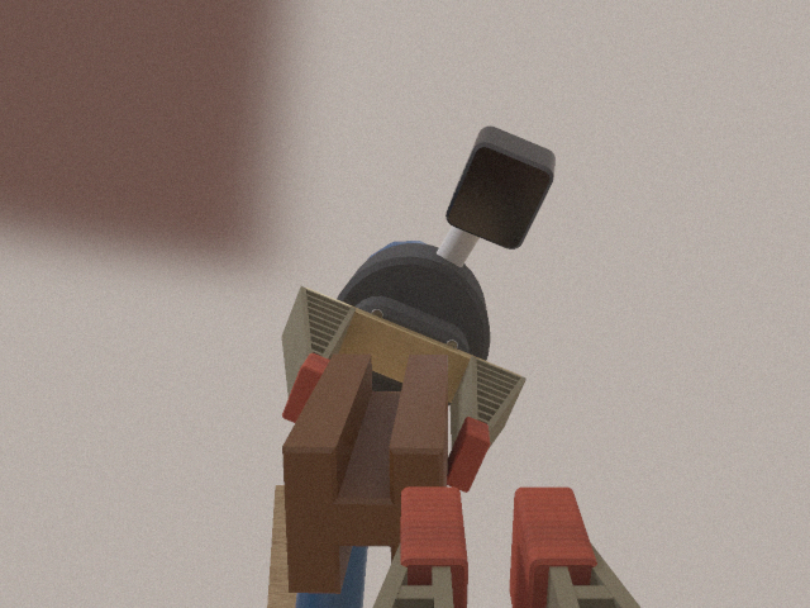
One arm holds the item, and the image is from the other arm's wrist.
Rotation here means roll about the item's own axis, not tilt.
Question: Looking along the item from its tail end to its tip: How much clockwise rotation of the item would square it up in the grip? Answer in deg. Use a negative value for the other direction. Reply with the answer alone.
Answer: -23
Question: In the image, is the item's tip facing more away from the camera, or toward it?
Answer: Toward
